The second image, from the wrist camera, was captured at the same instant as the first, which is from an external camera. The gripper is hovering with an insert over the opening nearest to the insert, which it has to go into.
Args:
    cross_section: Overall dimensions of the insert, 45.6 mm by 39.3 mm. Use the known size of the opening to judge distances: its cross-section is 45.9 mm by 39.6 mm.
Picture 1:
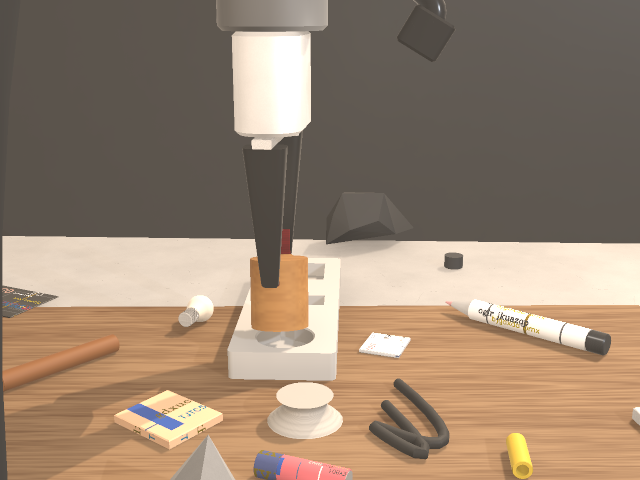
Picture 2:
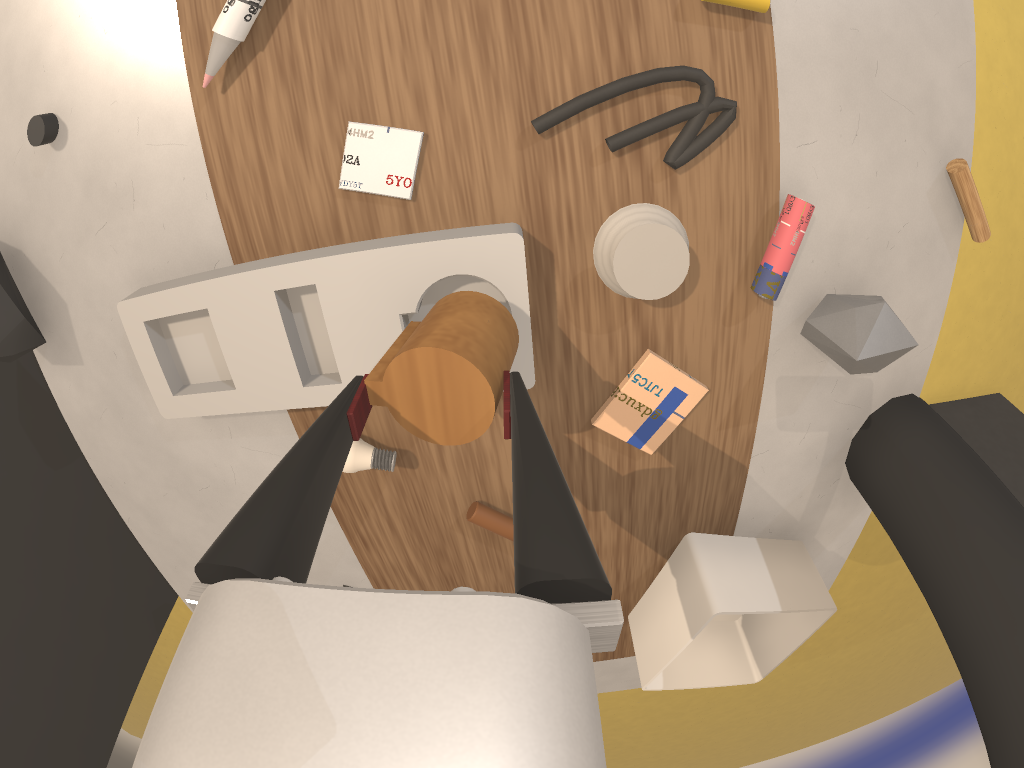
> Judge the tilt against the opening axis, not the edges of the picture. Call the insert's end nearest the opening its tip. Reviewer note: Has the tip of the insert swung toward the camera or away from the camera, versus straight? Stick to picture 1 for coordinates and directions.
The tip has swung 11° toward the camera.
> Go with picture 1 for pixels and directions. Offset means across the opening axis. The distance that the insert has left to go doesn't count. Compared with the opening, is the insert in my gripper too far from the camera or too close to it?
It's too close to the camera.
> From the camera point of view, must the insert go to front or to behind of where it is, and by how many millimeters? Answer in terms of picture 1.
To behind, 3.4 mm
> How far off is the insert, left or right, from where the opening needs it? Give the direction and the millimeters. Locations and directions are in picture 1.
3.4 mm left
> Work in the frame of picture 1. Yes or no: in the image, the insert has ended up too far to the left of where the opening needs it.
Yes
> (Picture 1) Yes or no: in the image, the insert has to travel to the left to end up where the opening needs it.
No
